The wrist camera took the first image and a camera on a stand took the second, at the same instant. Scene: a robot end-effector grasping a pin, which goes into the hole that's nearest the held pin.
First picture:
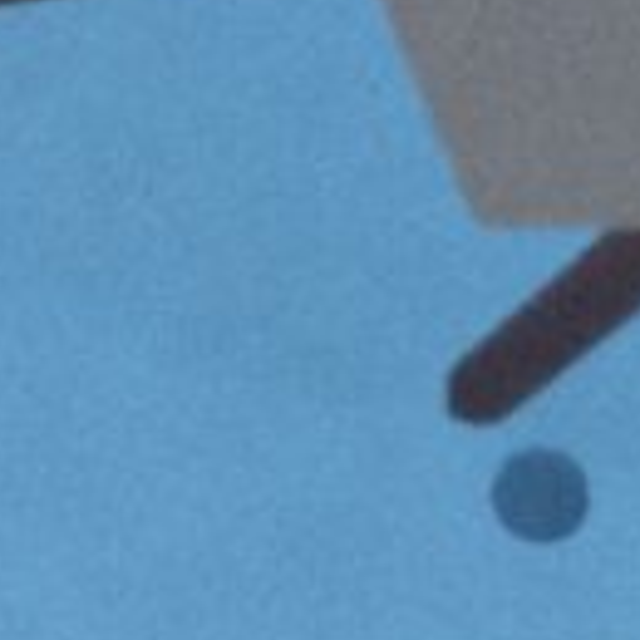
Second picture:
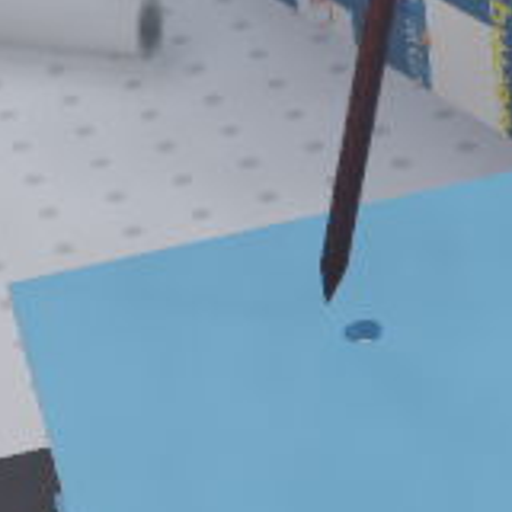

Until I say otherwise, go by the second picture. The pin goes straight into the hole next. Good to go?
No. Tilt the pin's tail end 14.7 degrees to the left, pivoting on its bottom. Move the pin 3 mm to the right and 2 mm nearer to the camera. Then push it straight in.
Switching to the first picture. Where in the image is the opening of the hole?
(540, 494)
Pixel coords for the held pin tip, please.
(452, 414)
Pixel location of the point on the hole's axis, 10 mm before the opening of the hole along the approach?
(549, 437)
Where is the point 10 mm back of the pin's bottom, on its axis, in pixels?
(540, 340)
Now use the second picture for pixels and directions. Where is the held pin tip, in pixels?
(326, 302)
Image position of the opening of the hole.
(363, 331)
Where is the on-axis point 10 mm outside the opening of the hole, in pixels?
(351, 226)
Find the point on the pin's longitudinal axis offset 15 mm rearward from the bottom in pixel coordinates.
(356, 138)
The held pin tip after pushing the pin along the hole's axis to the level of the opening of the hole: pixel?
(328, 318)
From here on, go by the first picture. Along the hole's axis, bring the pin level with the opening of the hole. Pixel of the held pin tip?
(452, 424)
